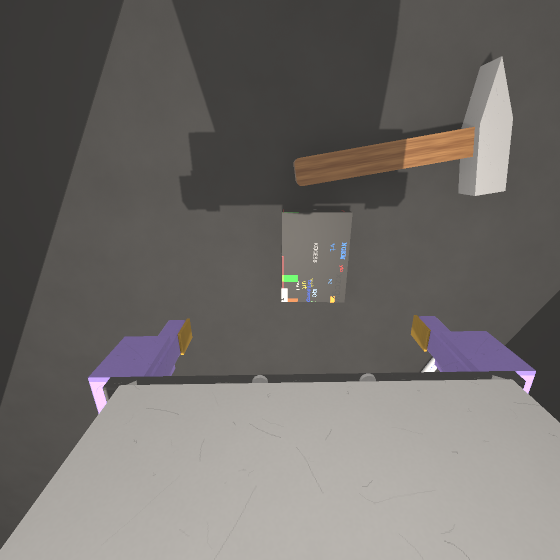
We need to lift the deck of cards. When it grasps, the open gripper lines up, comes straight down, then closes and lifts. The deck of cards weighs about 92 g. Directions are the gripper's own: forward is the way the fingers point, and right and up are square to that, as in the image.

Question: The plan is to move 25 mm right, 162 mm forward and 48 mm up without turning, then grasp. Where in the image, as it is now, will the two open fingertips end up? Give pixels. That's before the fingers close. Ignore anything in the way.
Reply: (258, 195) and (373, 193)

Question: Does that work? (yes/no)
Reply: no

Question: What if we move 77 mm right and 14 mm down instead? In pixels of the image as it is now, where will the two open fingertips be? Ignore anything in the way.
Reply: (346, 349) and (559, 346)

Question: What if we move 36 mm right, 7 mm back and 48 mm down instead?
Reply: (266, 412) and (472, 409)

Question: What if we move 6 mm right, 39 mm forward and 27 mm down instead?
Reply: (222, 333) and (390, 331)

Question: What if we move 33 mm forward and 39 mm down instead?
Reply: (212, 354) and (381, 352)
